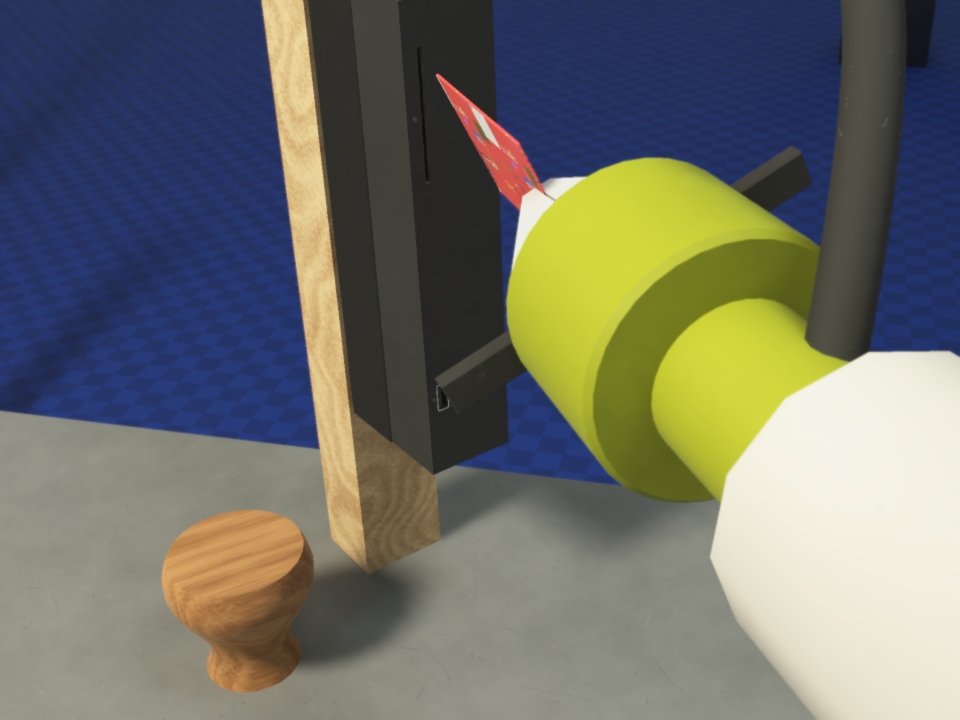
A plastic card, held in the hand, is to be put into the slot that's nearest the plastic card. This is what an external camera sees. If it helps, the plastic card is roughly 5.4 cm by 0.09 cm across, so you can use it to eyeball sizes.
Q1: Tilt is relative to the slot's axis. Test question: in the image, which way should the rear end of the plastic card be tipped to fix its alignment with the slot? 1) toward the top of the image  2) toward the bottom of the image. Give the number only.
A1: 1
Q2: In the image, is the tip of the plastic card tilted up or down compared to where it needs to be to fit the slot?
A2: up
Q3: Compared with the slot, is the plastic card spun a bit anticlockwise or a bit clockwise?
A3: anticlockwise
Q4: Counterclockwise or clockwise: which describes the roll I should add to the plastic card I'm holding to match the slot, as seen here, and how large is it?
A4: Clockwise, 25.1°.
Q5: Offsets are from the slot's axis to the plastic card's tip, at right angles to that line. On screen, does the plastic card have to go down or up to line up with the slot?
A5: Down
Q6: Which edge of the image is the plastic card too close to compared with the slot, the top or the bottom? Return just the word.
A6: top
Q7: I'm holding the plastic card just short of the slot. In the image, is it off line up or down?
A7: up
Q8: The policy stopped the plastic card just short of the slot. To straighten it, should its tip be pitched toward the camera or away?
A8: Its tip should be pitched toward the camera.
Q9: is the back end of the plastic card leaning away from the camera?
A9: no
